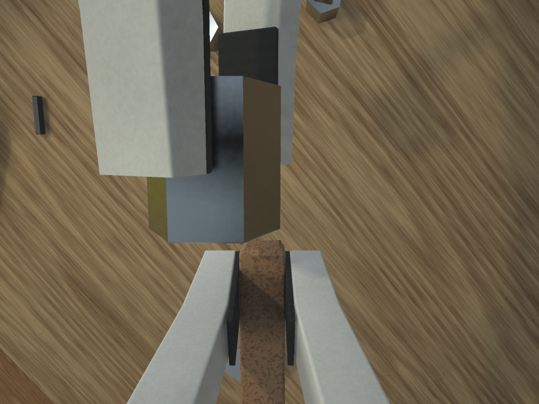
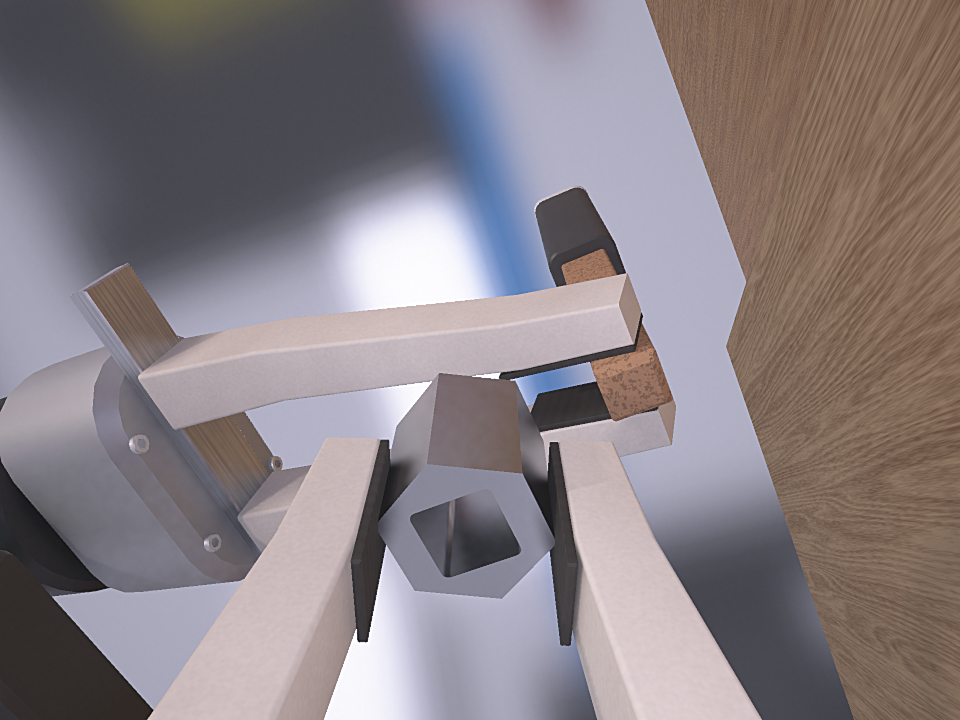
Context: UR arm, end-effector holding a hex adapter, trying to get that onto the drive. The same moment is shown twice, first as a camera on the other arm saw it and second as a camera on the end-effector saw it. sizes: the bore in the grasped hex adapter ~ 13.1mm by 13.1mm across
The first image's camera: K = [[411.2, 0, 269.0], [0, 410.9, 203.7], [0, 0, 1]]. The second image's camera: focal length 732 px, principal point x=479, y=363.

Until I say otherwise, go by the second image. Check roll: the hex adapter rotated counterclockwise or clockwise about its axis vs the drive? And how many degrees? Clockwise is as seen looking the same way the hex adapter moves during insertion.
0 deg
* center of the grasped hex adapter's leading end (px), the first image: x=214, y=230
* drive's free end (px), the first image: x=262, y=243
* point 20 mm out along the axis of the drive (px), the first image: x=262, y=173
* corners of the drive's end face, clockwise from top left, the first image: x=245, y=239, x=280, y=239, x=281, y=248, x=242, y=248
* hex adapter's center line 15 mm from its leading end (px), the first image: x=213, y=157
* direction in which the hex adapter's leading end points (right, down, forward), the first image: [0.00, 0.99, 0.14]
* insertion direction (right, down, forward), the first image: [0.00, 0.99, 0.14]
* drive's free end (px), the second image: x=635, y=389
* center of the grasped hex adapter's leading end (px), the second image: x=470, y=432
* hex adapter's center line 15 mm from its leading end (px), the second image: x=468, y=480
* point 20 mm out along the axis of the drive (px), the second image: x=657, y=444
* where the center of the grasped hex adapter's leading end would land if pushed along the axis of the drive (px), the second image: x=471, y=405
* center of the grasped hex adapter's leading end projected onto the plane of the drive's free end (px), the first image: x=215, y=278
